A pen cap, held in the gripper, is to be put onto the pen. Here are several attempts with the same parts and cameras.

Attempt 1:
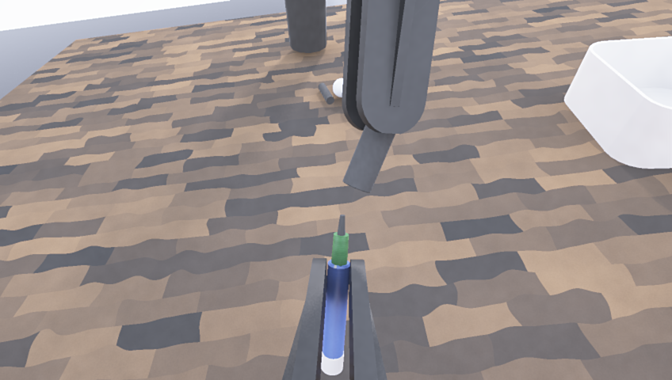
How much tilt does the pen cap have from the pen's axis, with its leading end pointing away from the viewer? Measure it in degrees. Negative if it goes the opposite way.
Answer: -5

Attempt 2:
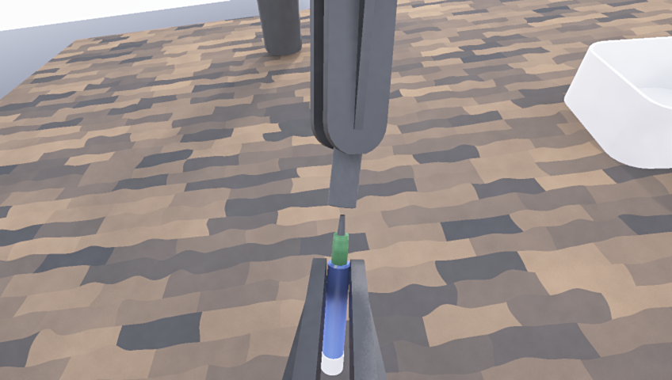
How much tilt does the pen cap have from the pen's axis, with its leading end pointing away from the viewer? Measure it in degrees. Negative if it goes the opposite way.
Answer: -10

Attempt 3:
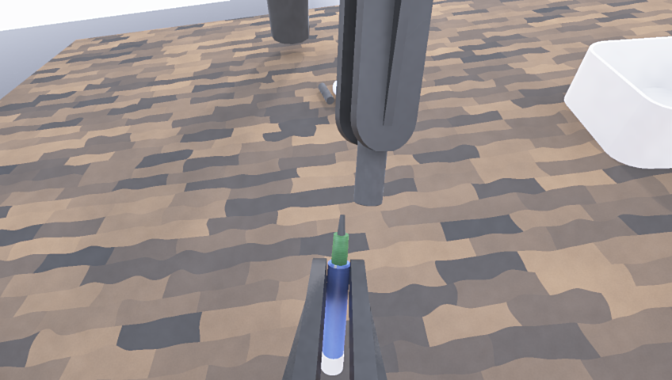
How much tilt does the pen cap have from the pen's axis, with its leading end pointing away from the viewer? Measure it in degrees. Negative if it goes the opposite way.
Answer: 2

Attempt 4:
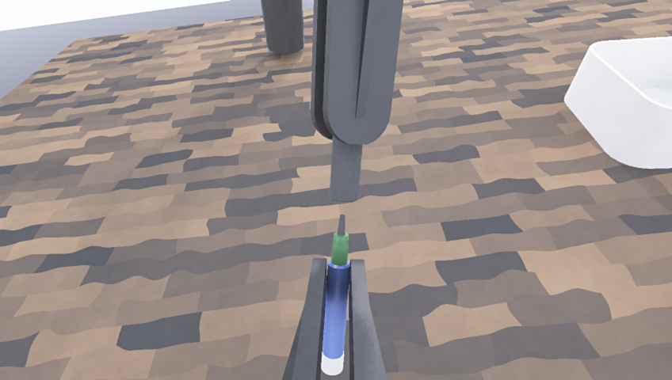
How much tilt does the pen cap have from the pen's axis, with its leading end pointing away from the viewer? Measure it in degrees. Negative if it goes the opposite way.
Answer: 0

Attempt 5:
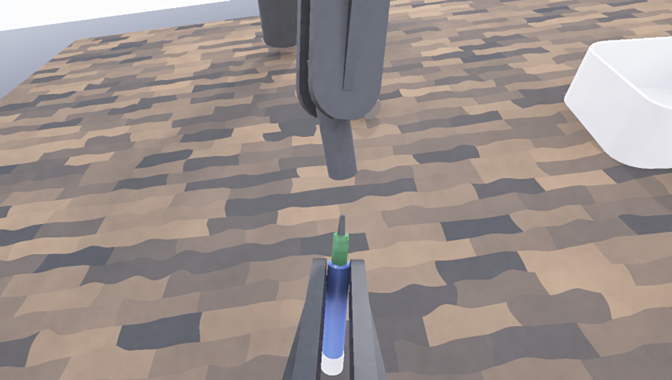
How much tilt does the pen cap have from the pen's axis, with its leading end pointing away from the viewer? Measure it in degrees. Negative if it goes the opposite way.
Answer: 14

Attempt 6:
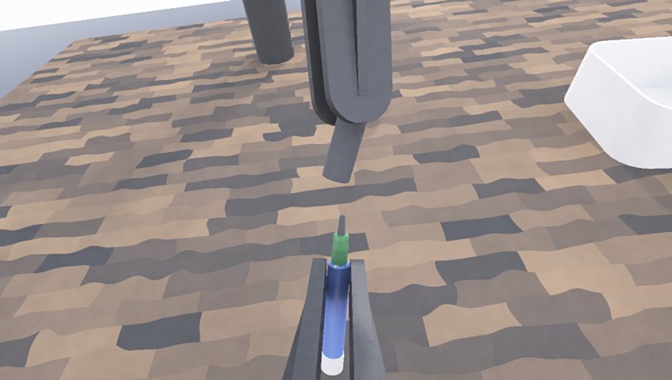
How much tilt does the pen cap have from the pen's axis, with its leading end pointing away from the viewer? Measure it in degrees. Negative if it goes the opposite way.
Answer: 2

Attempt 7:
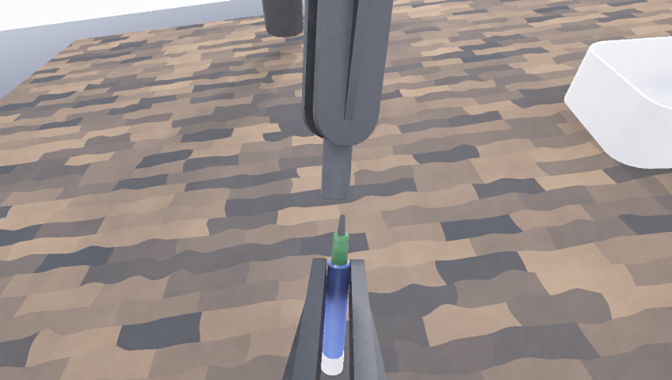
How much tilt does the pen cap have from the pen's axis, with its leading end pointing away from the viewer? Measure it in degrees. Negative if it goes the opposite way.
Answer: -3

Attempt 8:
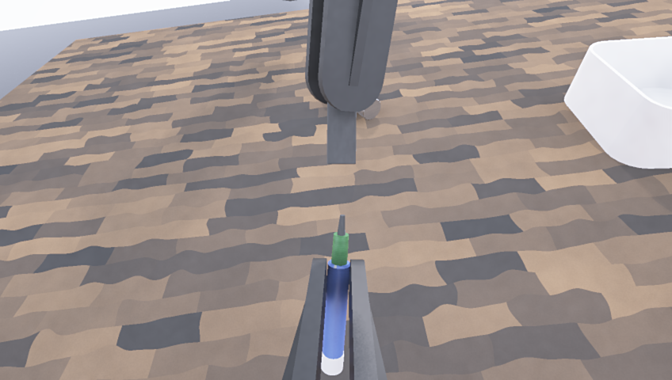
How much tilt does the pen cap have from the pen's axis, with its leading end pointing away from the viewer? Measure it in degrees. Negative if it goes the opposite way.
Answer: -8
